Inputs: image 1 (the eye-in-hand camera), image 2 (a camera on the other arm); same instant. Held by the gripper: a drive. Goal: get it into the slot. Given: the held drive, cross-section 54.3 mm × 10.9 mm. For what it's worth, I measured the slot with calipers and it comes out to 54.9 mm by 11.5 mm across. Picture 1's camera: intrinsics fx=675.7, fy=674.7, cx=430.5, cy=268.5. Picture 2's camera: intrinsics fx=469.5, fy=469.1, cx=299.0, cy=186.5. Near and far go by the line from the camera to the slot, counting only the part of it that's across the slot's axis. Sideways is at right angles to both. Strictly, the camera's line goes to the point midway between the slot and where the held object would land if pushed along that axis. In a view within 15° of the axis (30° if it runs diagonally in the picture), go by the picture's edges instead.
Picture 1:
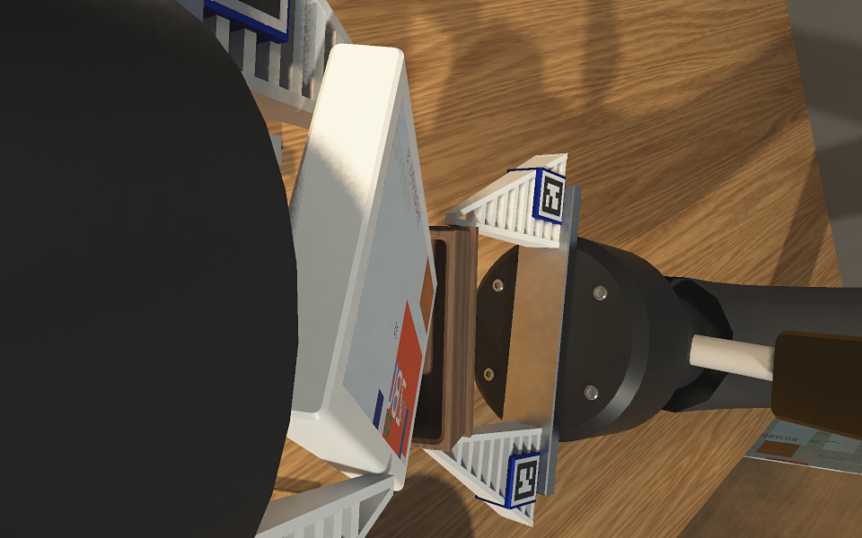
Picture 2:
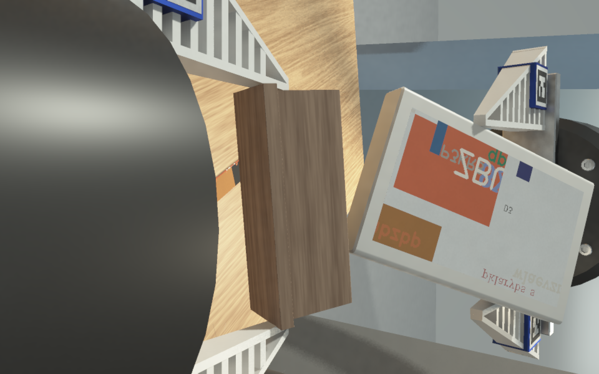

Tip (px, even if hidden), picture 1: (400, 376)
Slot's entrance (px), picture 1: (422, 339)
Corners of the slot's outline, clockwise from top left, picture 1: (404, 238), (445, 239), (440, 441), (399, 437)
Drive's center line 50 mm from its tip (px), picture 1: (371, 308)
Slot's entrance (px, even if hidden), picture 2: (330, 196)
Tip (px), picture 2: (370, 167)
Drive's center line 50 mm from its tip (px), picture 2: (489, 218)
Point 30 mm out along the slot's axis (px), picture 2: (406, 185)
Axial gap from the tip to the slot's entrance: 16 mm
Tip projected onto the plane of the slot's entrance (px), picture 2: (326, 172)
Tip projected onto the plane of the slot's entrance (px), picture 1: (418, 365)

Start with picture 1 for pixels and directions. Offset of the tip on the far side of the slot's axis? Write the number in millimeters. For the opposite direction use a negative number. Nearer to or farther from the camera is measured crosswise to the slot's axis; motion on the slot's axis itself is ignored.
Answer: 4

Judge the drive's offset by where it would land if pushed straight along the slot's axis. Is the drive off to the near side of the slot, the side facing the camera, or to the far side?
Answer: far

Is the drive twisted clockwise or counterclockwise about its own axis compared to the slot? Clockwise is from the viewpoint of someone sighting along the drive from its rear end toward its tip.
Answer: Clockwise

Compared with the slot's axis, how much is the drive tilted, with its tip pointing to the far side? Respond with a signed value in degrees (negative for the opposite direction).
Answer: 22.3

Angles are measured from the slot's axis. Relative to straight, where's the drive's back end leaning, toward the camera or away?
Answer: It's leaning toward the camera.

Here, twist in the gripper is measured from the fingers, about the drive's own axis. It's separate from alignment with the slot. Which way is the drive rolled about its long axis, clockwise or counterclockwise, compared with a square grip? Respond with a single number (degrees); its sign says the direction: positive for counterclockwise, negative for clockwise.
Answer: -5.1

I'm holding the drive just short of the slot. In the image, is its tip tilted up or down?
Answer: Down

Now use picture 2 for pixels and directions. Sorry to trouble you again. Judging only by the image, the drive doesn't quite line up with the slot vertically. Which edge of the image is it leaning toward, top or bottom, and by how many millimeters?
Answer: Top, 7 mm
